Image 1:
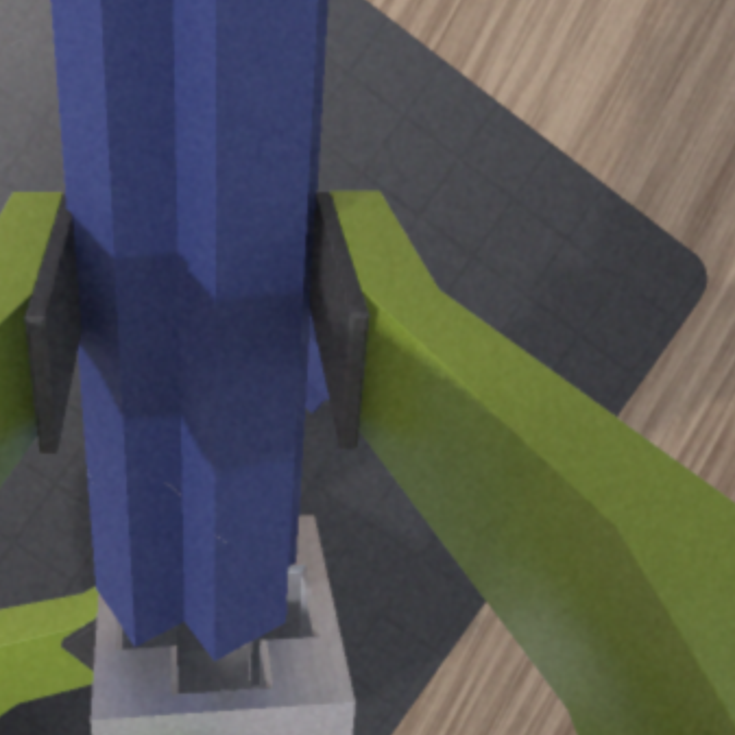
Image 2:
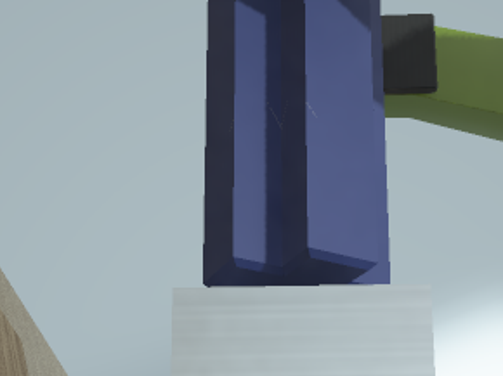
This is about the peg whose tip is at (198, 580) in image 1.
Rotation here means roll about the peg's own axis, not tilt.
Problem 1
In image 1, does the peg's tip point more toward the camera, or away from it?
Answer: Away
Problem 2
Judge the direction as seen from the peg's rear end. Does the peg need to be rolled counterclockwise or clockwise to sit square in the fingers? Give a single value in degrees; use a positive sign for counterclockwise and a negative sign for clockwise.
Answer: -32
